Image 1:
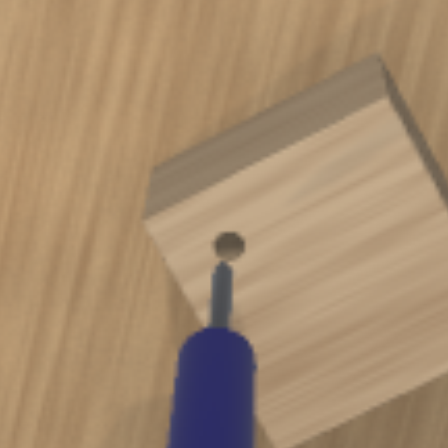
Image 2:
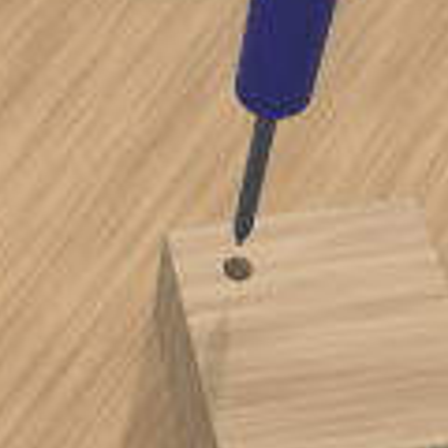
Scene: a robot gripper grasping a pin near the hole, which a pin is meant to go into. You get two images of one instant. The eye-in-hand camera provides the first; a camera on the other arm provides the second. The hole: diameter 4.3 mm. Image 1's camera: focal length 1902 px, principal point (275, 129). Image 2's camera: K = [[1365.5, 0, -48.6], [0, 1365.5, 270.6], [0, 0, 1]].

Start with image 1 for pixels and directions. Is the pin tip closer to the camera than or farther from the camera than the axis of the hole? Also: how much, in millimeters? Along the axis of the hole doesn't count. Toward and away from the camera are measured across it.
0.0 mm
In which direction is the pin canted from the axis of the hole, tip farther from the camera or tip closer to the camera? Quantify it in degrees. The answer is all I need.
0 degrees
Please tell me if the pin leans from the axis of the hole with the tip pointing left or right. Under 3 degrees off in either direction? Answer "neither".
neither
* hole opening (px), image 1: (229, 246)
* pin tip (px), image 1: (223, 261)
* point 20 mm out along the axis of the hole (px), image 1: (226, 299)
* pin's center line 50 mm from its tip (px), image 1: (212, 421)
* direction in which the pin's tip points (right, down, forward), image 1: [0.00, -0.28, 0.96]
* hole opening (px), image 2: (238, 268)
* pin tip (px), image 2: (239, 244)
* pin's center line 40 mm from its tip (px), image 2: (280, 57)
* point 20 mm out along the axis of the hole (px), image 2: (256, 188)
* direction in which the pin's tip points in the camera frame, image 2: [0.06, 0.53, 0.84]
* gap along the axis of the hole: 6.1 mm
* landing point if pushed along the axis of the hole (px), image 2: (233, 267)
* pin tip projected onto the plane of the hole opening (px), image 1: (224, 246)
